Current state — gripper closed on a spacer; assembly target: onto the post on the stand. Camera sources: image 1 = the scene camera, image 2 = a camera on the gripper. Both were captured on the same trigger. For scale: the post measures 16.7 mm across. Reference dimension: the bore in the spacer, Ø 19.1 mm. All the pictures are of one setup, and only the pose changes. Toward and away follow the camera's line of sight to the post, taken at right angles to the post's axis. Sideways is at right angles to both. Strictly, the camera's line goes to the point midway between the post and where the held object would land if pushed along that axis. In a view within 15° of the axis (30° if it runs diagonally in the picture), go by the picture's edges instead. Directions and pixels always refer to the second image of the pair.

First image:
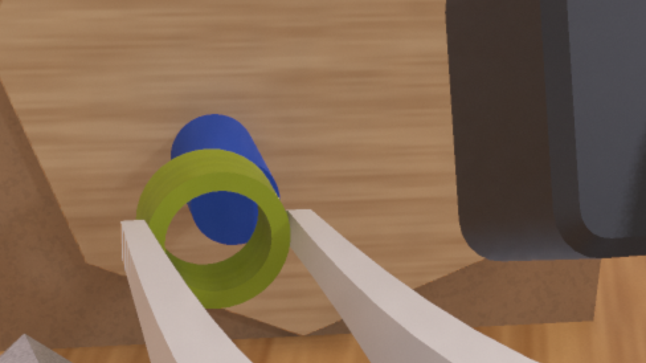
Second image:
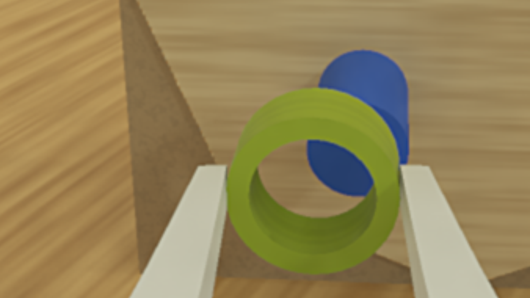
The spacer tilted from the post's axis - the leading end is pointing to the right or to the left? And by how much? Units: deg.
left, 1°
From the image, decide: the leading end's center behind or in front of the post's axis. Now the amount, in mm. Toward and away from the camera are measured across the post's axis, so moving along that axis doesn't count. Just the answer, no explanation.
behind, 1.0 mm
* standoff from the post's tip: 4.8 mm

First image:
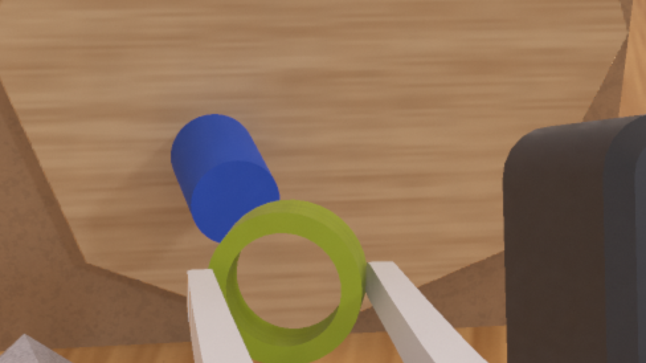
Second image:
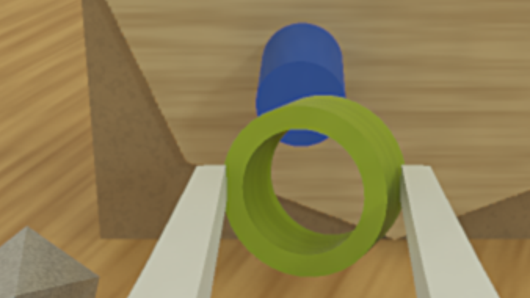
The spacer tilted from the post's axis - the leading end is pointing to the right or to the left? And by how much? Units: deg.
right, 18°
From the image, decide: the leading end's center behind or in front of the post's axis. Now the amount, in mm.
behind, 1.4 mm
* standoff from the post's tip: 30.2 mm

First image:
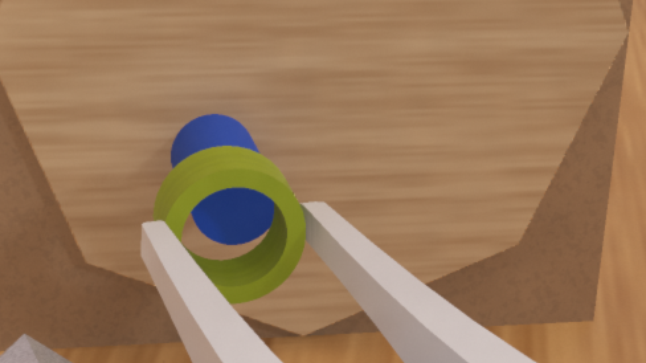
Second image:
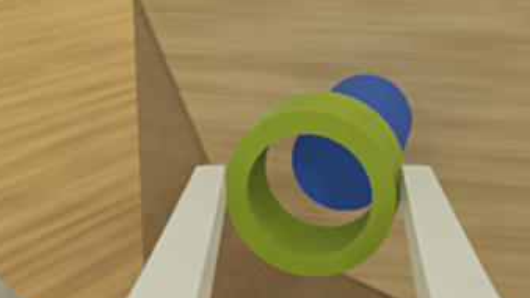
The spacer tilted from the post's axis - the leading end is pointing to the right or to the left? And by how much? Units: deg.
0°
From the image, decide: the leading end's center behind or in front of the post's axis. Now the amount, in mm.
behind, 2.0 mm
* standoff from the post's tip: 1.9 mm
